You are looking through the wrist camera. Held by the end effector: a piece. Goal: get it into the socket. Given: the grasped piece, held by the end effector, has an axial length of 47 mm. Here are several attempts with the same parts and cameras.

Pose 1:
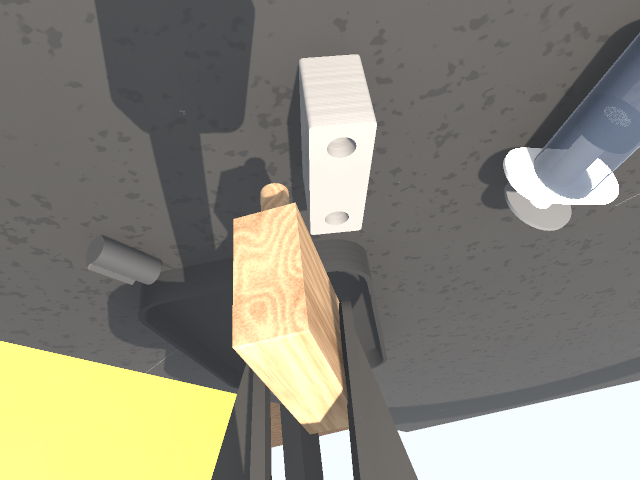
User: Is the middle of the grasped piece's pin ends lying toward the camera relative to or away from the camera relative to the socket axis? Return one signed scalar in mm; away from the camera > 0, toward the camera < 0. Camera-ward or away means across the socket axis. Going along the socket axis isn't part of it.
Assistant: 1.4
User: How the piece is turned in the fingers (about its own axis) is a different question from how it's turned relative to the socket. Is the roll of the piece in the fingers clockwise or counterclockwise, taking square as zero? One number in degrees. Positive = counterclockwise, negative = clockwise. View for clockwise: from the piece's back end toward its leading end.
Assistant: 15
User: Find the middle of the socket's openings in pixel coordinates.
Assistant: [339, 186]
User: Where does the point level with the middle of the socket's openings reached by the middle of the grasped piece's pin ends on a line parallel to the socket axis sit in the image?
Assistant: [289, 196]

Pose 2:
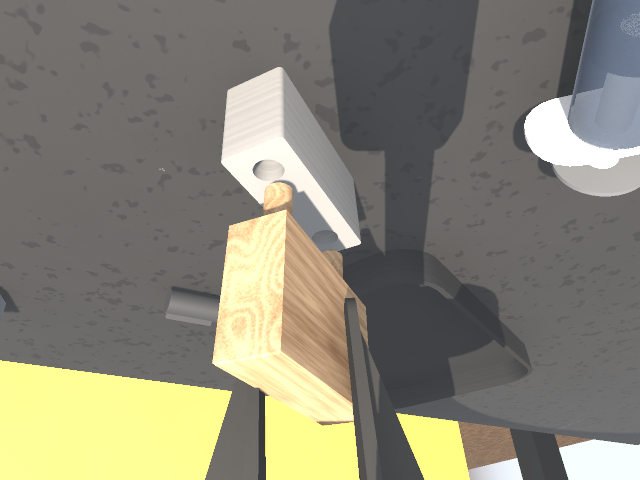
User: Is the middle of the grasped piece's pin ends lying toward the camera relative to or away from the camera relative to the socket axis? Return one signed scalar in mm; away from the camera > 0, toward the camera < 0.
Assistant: 4.7
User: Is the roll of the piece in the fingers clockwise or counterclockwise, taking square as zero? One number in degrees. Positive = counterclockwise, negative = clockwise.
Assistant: 24
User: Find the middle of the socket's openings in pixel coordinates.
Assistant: [299, 207]
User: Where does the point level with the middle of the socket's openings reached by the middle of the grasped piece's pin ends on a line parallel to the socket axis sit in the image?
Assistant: [306, 217]

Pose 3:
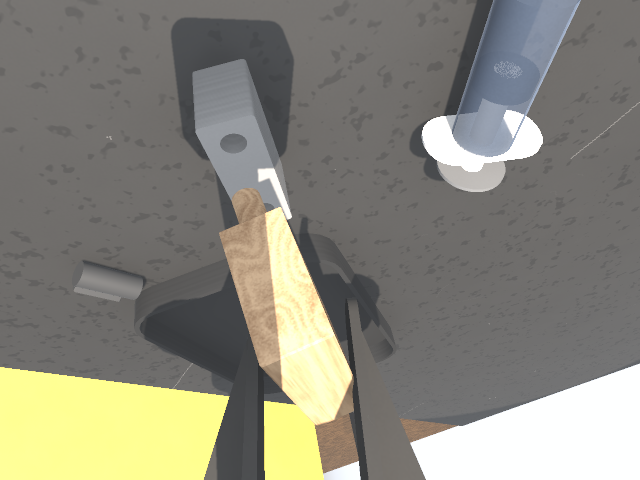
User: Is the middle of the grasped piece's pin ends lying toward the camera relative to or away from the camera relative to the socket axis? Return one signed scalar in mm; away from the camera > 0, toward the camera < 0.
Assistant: -7.4
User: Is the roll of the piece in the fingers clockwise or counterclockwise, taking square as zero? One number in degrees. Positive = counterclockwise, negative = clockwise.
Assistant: 12
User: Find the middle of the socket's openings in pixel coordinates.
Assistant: [249, 179]
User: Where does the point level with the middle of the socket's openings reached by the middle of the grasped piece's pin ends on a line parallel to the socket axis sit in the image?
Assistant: [254, 163]

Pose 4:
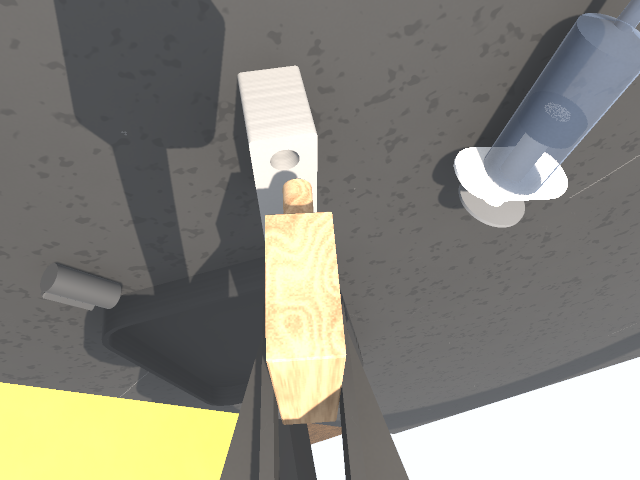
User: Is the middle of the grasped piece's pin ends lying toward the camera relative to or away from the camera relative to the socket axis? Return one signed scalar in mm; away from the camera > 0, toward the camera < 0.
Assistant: -1.6
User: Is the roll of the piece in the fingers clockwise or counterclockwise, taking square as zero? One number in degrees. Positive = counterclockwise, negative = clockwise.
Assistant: 0
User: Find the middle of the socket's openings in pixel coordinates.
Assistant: [288, 198]
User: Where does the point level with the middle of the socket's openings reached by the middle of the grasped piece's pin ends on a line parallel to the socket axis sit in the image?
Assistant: [292, 194]

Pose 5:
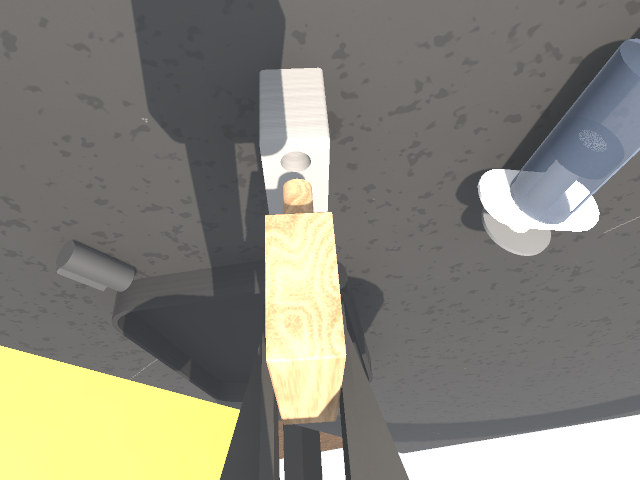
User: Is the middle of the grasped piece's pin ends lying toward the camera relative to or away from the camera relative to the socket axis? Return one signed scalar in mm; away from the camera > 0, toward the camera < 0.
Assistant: 0.0
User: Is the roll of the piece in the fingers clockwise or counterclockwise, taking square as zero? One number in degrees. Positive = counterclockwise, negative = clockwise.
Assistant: 0
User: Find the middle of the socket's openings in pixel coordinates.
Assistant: [297, 201]
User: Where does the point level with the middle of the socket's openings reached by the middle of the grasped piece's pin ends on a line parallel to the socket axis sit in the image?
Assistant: [297, 201]

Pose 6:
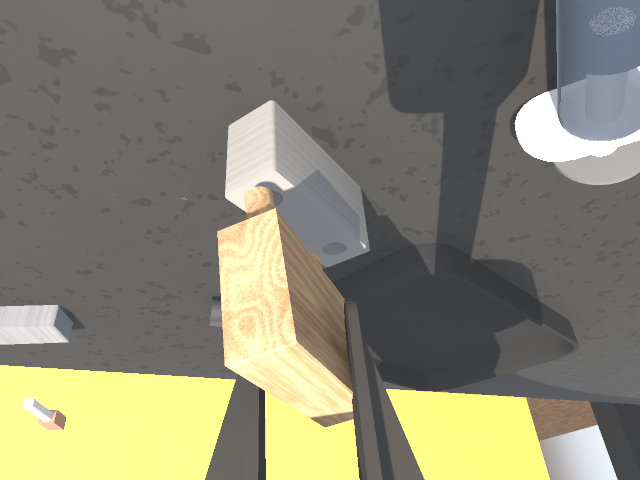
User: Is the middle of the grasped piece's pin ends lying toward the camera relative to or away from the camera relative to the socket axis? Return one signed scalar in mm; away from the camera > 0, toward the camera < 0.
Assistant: -5.6
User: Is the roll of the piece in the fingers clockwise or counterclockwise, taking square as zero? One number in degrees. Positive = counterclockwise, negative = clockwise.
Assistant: 21
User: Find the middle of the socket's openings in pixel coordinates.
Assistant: [304, 226]
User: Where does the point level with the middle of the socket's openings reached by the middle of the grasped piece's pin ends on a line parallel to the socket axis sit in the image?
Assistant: [285, 215]

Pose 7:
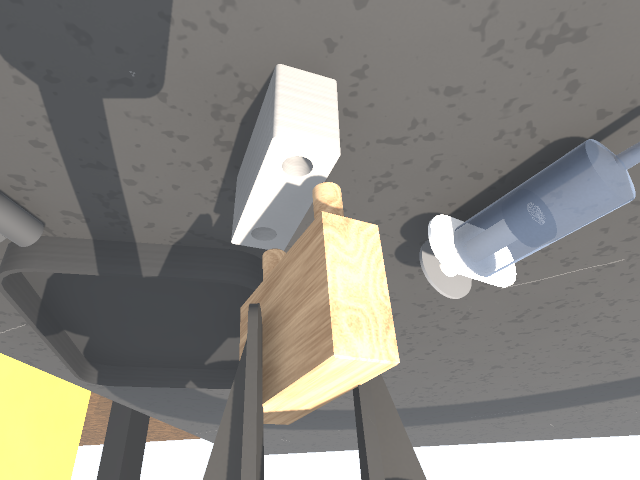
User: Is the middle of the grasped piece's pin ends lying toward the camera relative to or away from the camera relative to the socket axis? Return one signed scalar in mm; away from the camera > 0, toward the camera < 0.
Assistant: 1.7
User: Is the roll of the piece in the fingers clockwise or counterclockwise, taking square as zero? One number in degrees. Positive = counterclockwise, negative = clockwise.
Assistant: -27
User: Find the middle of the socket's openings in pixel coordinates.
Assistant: [279, 203]
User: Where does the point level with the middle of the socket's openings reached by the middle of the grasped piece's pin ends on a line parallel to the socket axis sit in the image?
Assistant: [298, 207]

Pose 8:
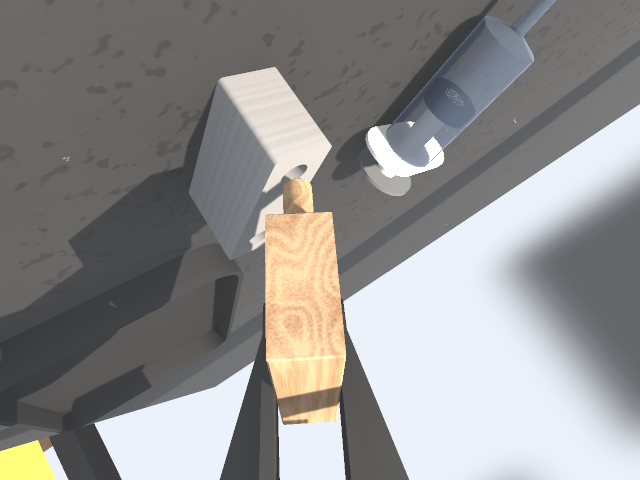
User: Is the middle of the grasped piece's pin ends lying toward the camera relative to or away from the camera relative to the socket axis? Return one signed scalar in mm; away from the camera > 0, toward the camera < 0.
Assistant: 2.4
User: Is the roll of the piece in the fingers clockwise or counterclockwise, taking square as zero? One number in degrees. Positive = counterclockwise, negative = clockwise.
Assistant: 0
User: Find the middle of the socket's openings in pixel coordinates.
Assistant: [274, 209]
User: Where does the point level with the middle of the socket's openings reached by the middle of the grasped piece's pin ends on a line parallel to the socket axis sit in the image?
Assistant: [286, 205]
